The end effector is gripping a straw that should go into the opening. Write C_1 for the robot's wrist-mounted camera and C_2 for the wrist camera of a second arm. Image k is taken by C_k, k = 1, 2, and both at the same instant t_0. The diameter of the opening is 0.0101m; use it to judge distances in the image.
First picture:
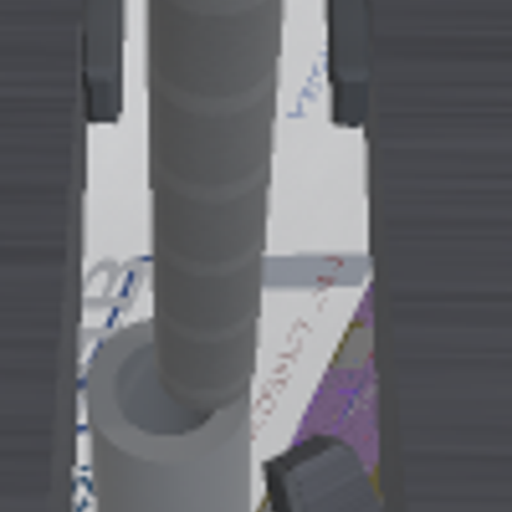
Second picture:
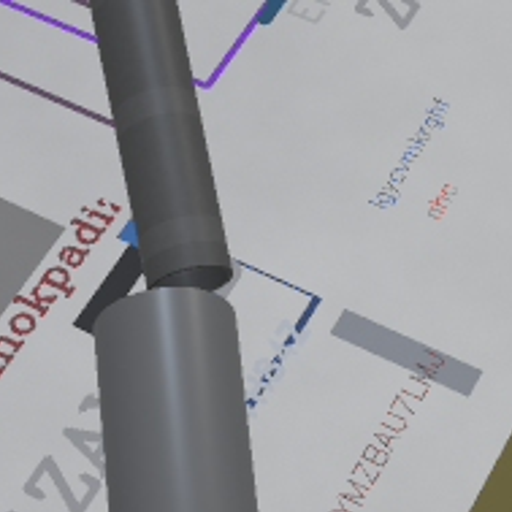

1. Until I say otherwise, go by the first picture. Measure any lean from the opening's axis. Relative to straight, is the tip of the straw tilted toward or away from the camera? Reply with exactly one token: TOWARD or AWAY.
AWAY
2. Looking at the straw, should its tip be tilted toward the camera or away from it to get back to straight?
toward
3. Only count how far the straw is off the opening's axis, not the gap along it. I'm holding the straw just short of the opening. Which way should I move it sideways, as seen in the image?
Left.
